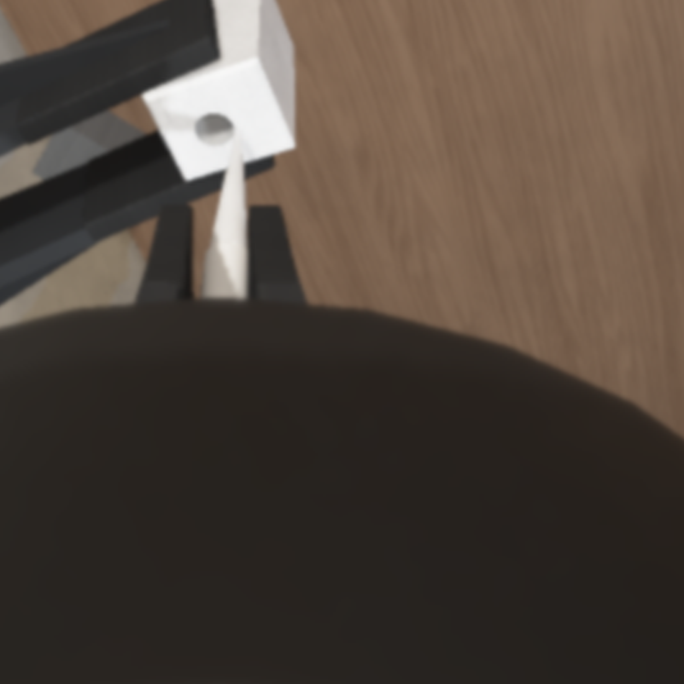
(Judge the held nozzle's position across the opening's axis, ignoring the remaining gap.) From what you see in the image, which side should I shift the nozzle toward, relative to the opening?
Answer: The left

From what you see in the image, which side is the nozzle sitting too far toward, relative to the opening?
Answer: The right
